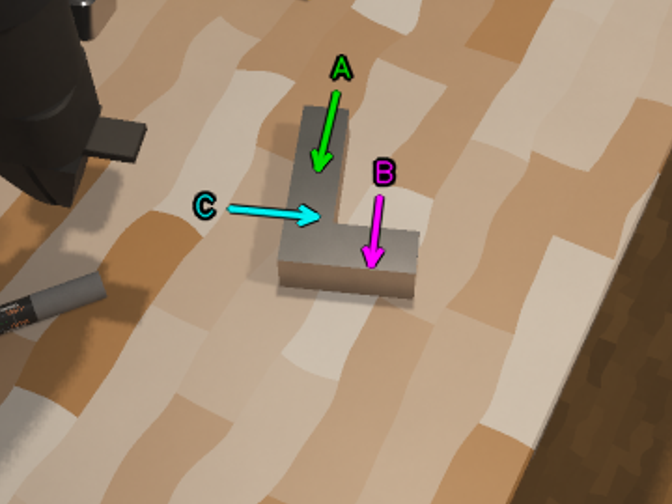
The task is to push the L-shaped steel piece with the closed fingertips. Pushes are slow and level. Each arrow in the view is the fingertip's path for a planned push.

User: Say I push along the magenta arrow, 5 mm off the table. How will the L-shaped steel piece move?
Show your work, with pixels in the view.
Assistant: The push goes from (379, 197) to (371, 264).
In the view, it goes mostly down.
The center of mass is at (332, 215). Projected to the push's height, it's at (333, 224).
The push's line passes right of the center of mass.
Pushing down, right of the center of mass, turns it clockwise.
Answer: It slides, and turns clockwise by about 10° (seen from above).
